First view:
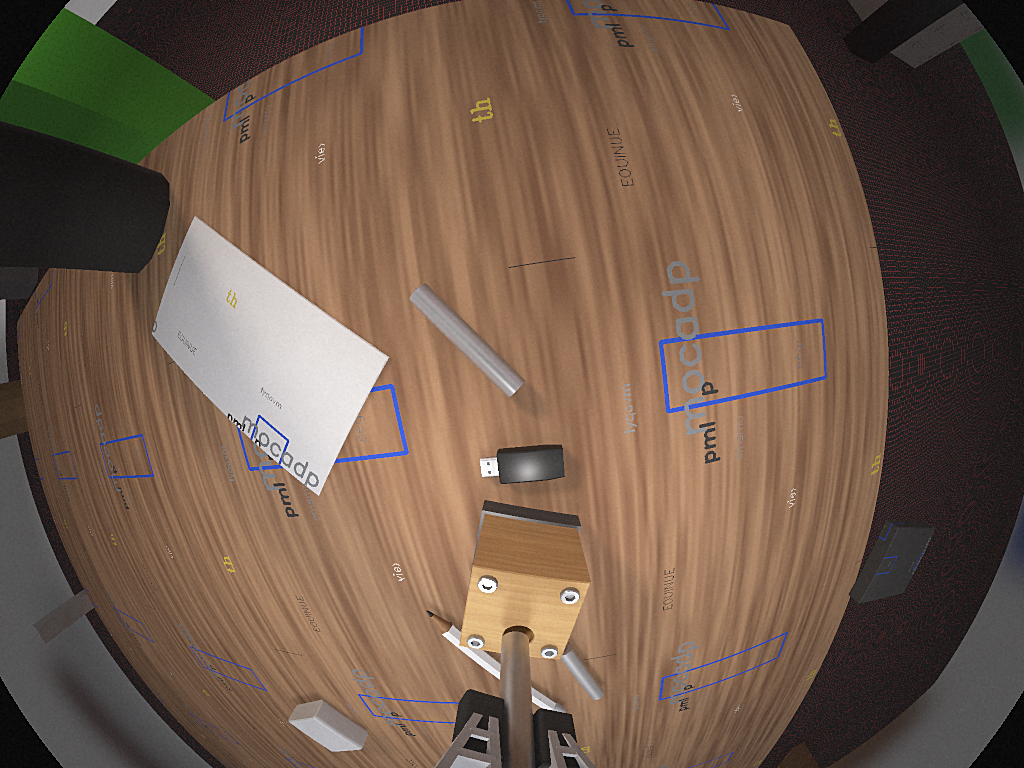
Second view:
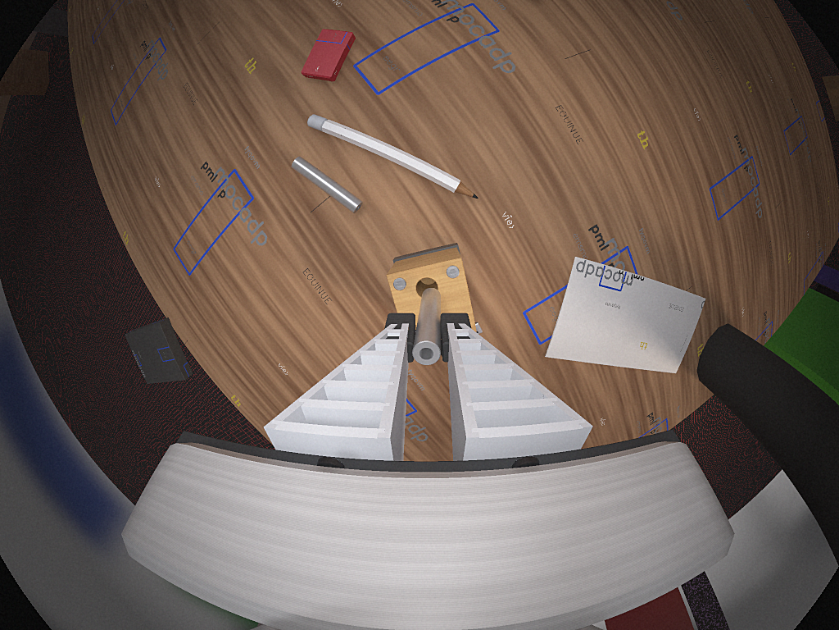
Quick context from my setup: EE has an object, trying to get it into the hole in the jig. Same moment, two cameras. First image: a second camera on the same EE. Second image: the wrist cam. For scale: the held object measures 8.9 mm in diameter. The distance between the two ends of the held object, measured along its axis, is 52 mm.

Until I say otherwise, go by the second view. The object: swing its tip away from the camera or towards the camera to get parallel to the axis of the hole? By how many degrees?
3 degrees away

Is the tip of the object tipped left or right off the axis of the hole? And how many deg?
1 degree right

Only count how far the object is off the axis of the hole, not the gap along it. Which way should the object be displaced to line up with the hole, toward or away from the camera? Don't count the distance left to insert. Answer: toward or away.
toward

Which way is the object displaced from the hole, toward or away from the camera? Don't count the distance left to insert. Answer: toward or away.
away
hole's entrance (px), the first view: (518, 636)
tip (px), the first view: (515, 640)
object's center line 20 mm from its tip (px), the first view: (515, 685)
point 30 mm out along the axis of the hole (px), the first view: (516, 705)
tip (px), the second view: (431, 296)
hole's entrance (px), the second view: (426, 288)
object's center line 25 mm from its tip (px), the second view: (429, 318)
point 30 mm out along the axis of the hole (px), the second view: (424, 309)
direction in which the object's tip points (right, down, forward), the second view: [0.06, -0.41, 0.91]
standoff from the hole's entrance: 5.1 mm
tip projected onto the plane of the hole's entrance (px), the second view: (431, 293)
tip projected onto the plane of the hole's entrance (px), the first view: (515, 630)
